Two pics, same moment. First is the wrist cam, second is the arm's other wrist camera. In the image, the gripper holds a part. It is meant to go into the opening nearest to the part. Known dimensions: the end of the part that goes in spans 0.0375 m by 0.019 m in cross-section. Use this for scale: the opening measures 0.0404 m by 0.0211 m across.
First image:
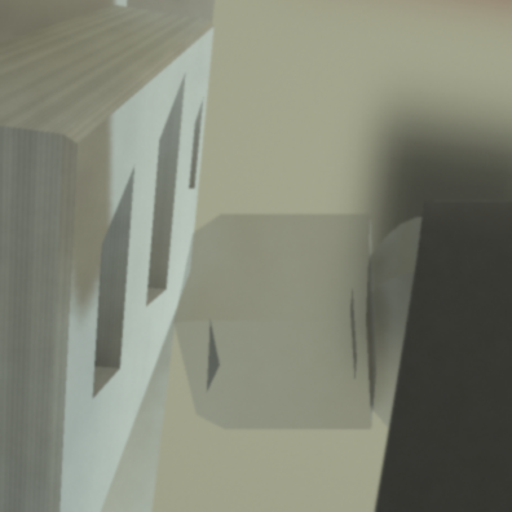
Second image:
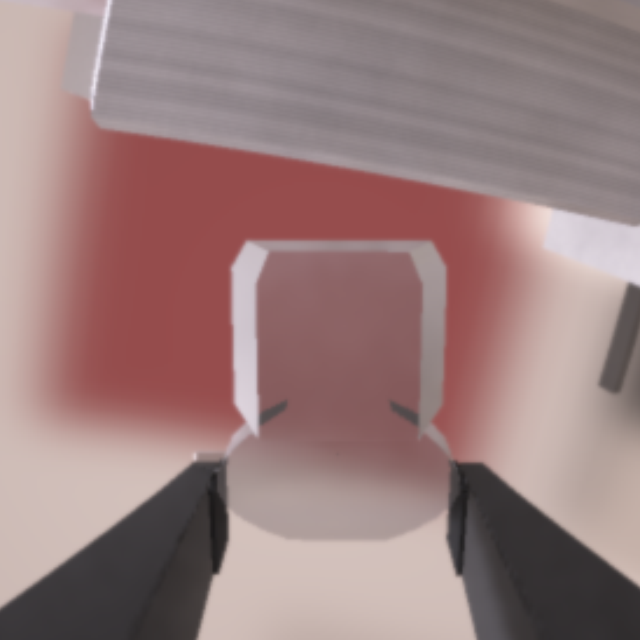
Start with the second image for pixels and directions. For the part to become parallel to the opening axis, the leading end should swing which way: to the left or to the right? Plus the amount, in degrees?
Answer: right, 11.7 deg
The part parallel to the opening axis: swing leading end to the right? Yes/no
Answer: yes
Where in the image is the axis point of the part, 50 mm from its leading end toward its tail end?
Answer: (337, 529)
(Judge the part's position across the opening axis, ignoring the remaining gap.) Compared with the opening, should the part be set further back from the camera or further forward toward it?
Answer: Further back
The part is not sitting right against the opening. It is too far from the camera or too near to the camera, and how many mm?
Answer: Too near to the camera, by 4 mm.
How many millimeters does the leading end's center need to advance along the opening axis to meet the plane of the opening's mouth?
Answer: 15 mm
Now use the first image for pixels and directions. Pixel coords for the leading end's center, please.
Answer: (196, 335)
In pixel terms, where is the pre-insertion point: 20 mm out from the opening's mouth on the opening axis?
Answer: (233, 308)
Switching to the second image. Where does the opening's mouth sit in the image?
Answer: (378, 160)
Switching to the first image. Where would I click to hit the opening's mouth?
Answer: (113, 295)
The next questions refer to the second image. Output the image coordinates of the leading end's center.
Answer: (339, 245)
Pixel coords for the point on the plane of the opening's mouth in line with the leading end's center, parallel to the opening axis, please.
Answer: (357, 157)
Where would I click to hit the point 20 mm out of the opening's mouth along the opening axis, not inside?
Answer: (353, 277)
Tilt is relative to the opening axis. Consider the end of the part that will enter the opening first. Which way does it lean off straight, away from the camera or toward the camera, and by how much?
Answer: Away from the camera, 3.2°
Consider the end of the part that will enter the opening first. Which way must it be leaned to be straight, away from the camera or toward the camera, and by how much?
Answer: Toward the camera, 3.2°
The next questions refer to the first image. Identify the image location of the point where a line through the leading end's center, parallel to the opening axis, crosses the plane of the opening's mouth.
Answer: (107, 327)
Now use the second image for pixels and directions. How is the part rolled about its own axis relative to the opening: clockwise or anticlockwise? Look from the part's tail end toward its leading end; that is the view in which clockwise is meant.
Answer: anticlockwise
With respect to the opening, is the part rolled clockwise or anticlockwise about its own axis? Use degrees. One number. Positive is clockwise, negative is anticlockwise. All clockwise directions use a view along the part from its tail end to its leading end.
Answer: -17.3
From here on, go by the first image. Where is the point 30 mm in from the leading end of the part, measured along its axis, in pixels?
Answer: (373, 335)
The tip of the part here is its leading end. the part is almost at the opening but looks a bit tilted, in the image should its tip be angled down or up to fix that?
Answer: its tip should be angled up.
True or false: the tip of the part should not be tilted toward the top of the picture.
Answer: False
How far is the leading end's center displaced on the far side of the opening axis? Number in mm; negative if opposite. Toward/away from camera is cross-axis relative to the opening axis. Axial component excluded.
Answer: 0
